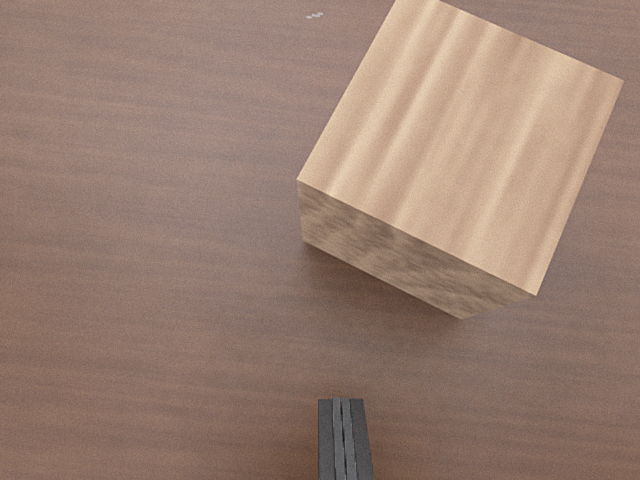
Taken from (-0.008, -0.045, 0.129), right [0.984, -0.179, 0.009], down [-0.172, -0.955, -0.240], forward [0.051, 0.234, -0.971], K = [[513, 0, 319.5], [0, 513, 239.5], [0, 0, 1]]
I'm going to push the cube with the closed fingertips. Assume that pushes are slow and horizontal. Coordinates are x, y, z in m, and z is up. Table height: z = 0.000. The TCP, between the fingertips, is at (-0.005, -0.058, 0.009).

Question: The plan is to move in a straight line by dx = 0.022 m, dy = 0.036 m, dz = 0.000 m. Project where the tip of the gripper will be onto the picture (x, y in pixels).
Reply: (400, 252)

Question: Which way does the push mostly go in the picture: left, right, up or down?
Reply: up

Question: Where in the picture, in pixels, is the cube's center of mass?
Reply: (436, 173)

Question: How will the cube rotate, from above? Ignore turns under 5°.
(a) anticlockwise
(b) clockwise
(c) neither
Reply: c
